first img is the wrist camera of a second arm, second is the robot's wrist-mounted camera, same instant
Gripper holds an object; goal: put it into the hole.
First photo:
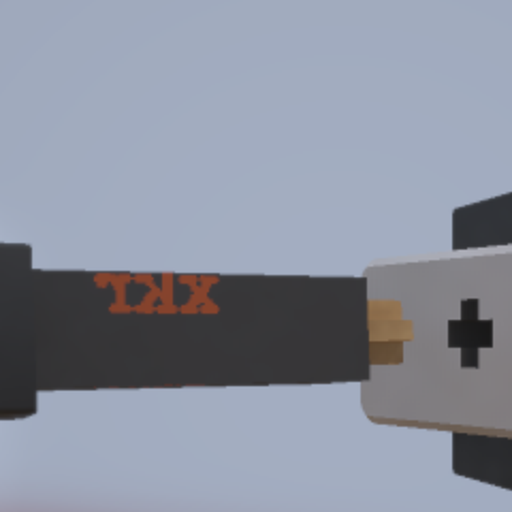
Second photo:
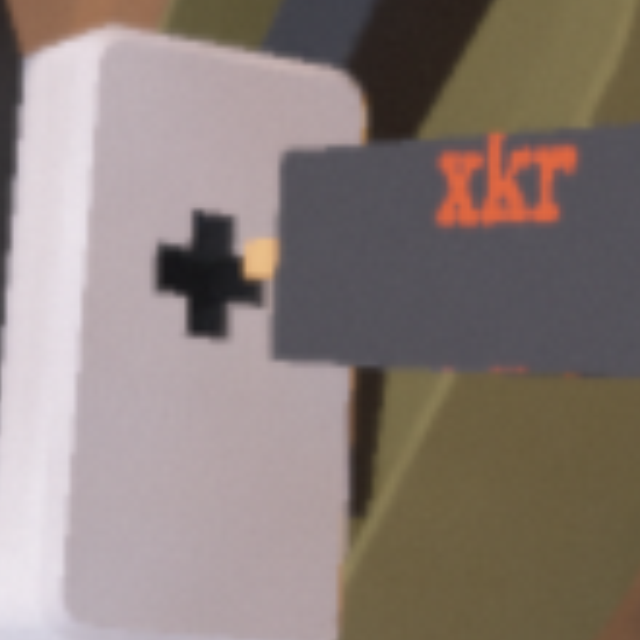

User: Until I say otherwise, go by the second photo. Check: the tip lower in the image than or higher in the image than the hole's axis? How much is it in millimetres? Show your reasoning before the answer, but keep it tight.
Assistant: Tip at (292, 262), hole at (210, 275)
Gap along the axis ≈ 8.9 mm
Pushed straight in, it lands at (209, 280)
Its miss has a component of 5.3 px toward the bottom of the picture
Scale that way ≈ 17.92 px/mm
Offset = 5.3 / 17.92 = 0.3 mm
Final answer: 0.3 mm lower

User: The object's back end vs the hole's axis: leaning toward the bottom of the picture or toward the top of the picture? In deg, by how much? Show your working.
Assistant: Tip at (292, 262)
20 mm back along its center line: (508, 259)
If it were straight, that would be at (510, 215)
The difference has a component of 42.6 px toward the bottom of the picture
At about 20.91 px/mm, that's 42.6 / 20.91 = 2.0 mm
Its back end leans asin(2.0 / 20) = 6° that way, so its tip points toward the top of the picture
Final answer: 6 degrees down
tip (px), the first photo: (397, 332)
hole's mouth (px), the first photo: (469, 333)
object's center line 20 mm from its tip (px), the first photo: (206, 333)
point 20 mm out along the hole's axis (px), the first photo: (303, 332)
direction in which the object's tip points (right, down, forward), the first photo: [0.89, 0.00, 0.46]
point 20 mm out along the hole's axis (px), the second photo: (408, 231)
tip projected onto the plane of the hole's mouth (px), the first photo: (467, 333)

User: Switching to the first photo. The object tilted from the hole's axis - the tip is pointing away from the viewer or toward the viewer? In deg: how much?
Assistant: 6 degrees toward

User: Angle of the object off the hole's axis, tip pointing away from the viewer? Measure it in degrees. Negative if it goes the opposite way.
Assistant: -6
